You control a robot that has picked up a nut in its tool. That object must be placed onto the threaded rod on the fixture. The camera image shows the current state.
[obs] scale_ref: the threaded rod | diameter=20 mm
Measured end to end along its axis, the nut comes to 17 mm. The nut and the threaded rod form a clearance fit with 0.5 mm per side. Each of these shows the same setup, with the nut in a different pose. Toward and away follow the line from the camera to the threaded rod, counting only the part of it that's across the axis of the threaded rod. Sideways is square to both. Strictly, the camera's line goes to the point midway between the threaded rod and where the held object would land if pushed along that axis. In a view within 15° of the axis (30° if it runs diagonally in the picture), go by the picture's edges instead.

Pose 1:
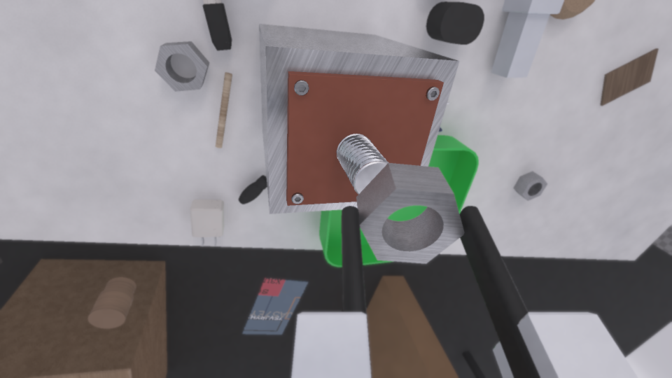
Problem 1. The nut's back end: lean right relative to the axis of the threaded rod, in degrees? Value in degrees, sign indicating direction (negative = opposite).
-12
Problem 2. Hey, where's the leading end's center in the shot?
(403, 200)
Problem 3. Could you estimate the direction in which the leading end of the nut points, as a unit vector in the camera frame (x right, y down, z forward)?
[0.00, -0.56, 0.83]

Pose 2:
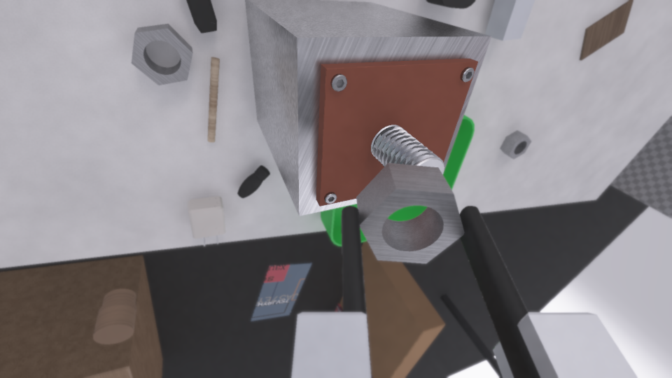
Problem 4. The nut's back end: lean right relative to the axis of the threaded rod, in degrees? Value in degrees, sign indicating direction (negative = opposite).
-13
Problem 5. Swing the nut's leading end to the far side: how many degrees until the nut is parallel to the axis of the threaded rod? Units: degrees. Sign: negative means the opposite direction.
-19
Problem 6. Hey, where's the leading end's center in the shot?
(403, 200)
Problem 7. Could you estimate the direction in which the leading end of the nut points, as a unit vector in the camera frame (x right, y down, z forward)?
[0.00, -0.56, 0.83]

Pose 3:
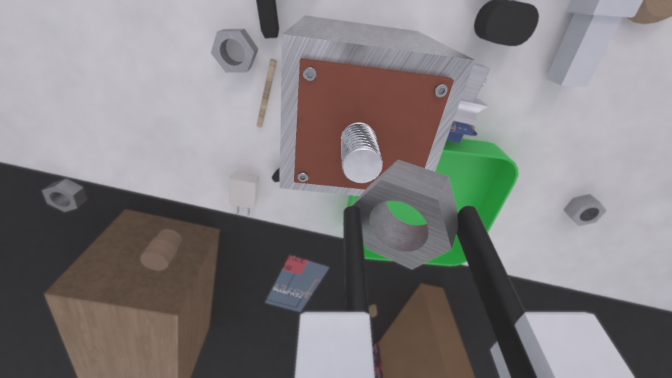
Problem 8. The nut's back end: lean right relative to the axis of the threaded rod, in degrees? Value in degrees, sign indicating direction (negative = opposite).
-26
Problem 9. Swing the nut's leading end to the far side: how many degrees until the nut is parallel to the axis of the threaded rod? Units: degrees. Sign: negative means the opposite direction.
-11
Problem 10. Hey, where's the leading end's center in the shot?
(411, 202)
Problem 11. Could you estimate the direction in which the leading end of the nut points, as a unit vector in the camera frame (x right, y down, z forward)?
[0.48, -0.46, 0.75]

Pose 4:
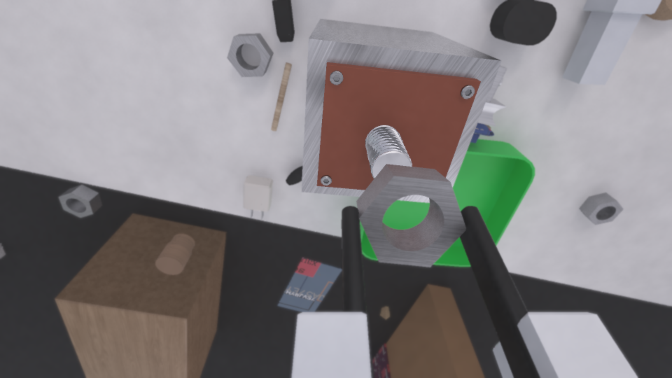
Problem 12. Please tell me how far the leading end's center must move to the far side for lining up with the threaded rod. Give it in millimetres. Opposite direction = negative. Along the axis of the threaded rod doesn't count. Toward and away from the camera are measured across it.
0
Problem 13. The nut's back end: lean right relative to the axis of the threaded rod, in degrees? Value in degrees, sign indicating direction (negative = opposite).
5
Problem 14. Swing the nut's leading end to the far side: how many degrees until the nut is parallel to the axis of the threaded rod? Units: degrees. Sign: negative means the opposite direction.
-15
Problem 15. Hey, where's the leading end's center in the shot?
(402, 205)
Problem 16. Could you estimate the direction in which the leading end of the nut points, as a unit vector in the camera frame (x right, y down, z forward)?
[0.01, -0.31, 0.95]
